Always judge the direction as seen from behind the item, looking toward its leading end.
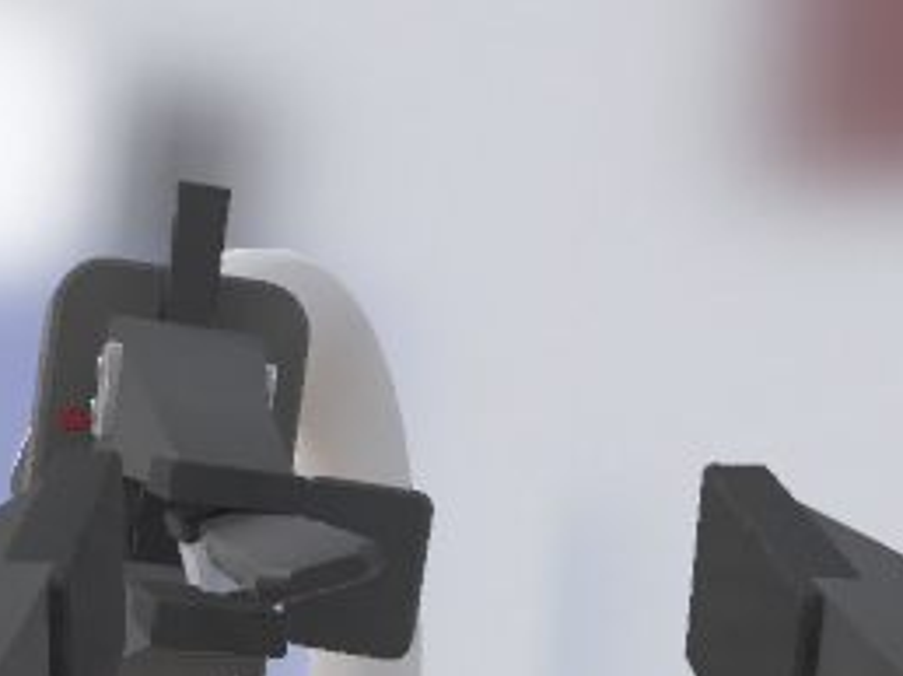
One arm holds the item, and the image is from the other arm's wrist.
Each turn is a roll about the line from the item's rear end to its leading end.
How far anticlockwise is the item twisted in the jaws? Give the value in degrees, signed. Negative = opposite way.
-23

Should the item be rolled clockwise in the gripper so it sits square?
no
